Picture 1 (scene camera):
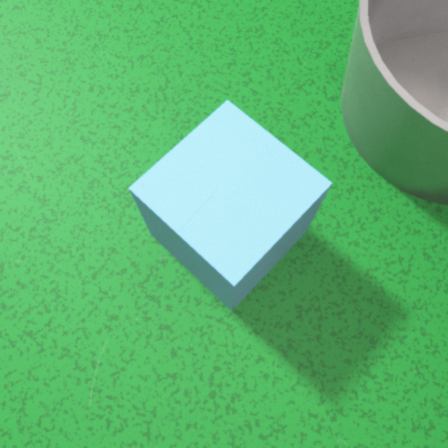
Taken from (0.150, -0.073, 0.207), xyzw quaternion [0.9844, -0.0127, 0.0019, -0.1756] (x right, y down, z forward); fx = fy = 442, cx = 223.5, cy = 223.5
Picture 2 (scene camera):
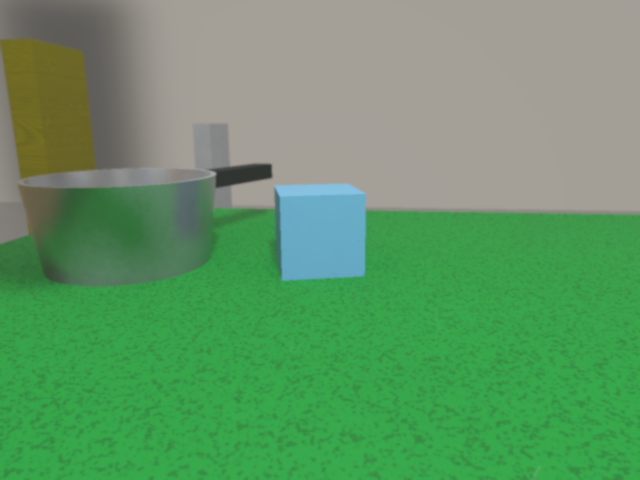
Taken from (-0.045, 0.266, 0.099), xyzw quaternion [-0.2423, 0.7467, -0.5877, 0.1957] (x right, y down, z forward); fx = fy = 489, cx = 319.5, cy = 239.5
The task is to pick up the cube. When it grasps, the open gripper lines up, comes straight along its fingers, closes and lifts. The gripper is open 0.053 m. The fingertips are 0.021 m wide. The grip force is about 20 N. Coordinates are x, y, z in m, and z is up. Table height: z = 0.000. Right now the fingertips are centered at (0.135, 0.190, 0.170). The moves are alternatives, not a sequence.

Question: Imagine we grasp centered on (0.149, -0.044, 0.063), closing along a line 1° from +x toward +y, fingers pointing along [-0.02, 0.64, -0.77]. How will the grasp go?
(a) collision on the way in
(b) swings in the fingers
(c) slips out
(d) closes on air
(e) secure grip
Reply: d

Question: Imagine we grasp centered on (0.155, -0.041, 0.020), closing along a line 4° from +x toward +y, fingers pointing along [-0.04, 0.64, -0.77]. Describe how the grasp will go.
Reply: It slips out as the fingers close.
